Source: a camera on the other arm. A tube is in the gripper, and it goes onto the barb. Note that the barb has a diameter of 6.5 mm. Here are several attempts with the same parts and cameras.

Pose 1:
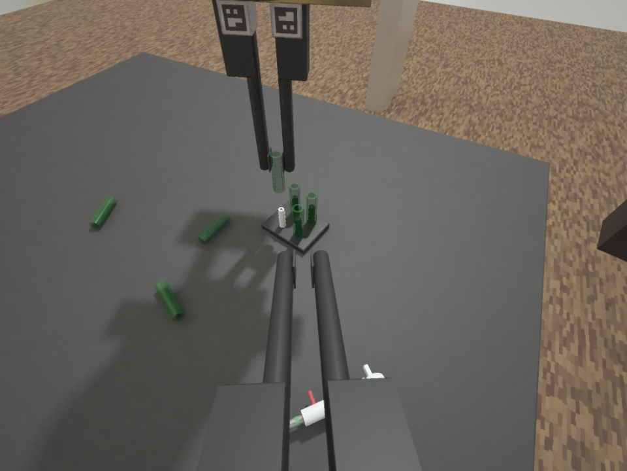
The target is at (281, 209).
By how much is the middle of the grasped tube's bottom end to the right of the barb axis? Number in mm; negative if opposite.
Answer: 0.0
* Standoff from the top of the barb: 25.1 mm

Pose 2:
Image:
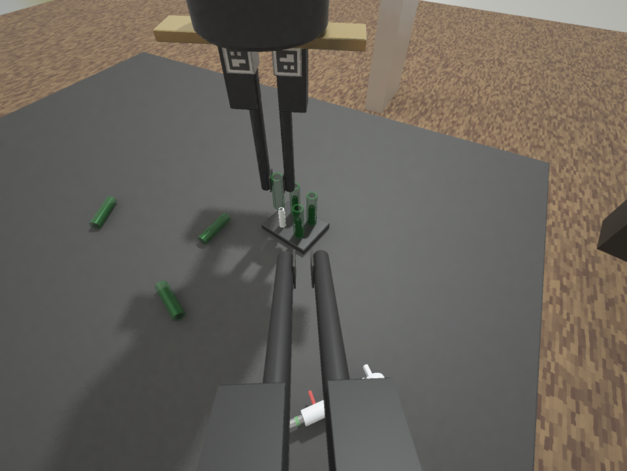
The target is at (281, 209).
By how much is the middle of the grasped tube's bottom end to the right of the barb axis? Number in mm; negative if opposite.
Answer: -1.6
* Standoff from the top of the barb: 6.2 mm

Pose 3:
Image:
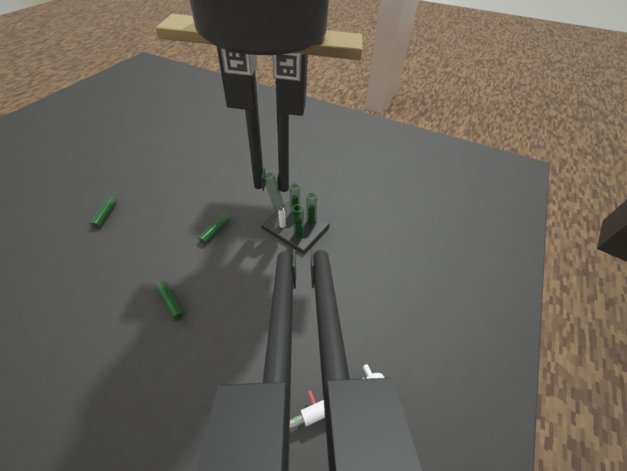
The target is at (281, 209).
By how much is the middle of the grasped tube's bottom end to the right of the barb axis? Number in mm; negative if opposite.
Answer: -1.7
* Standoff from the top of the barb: 3.2 mm

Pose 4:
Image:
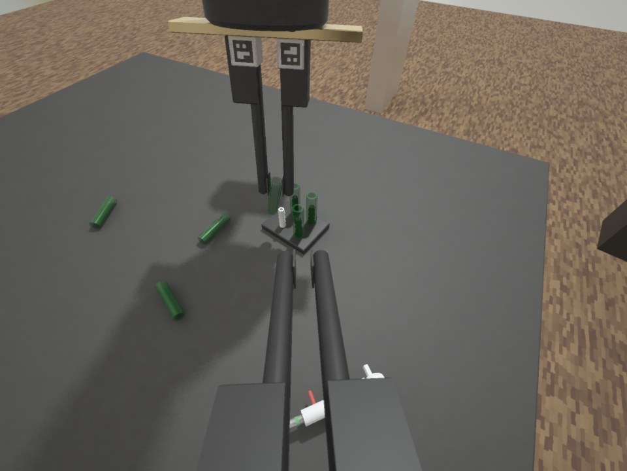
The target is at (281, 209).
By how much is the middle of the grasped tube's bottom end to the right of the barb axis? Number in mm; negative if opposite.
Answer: -8.1
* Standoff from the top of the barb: 4.0 mm

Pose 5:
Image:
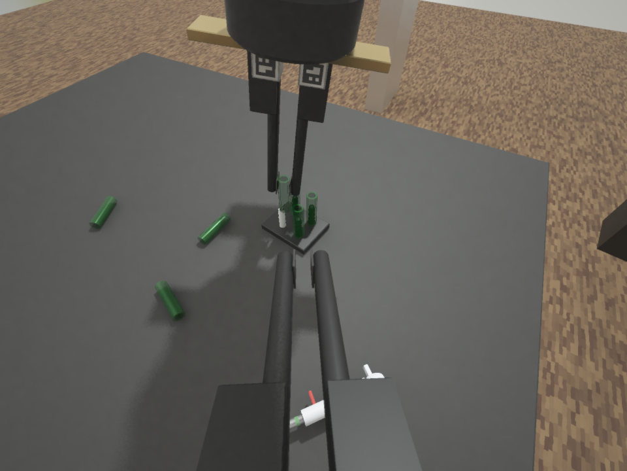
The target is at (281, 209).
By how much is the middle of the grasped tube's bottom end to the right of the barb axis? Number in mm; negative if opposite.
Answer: 3.4
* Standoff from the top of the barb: 0.3 mm

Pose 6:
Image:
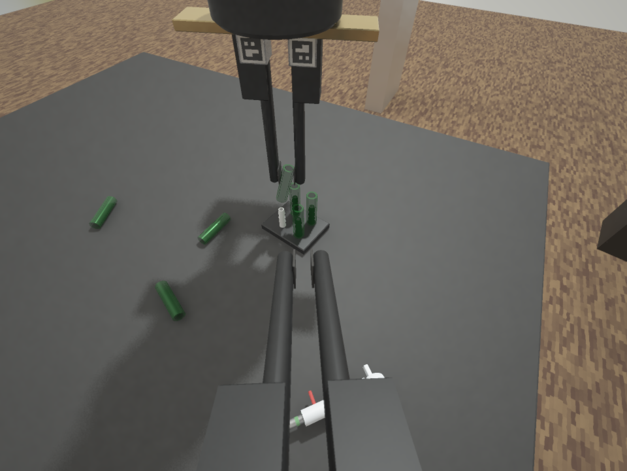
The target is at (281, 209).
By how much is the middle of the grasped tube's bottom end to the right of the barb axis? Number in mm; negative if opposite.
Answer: 1.2
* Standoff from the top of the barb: 8.4 mm

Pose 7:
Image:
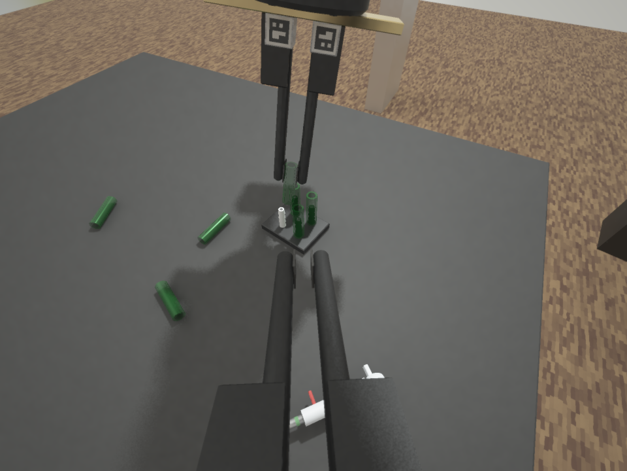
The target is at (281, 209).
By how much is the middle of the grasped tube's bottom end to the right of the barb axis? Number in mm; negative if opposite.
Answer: 6.8
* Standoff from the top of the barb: 14.0 mm

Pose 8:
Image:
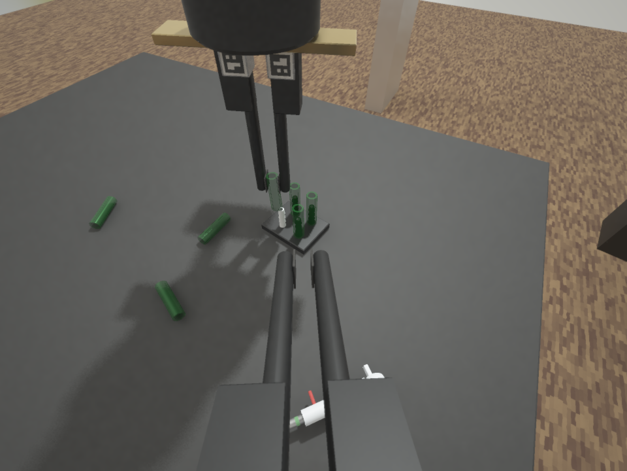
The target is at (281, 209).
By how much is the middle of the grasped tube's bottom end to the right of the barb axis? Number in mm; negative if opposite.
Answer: -3.7
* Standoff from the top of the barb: 2.3 mm
